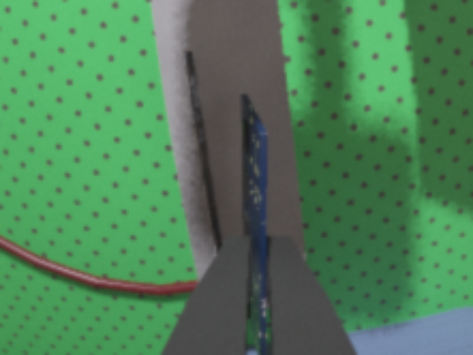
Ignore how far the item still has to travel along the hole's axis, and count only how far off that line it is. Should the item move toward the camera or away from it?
toward
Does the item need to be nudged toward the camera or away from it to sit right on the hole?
Toward it
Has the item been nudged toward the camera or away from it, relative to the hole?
Away from it
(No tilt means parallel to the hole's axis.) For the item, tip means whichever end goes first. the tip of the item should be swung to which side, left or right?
right
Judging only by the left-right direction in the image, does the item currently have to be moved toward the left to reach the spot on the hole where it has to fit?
Yes
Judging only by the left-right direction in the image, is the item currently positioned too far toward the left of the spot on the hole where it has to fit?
No
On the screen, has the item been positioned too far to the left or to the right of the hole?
It has been positioned too far to the right.
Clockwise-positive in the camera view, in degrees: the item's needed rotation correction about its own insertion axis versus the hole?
-7°
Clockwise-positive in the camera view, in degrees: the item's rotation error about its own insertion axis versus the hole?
7°
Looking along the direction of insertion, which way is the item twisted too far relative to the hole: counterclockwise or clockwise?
clockwise
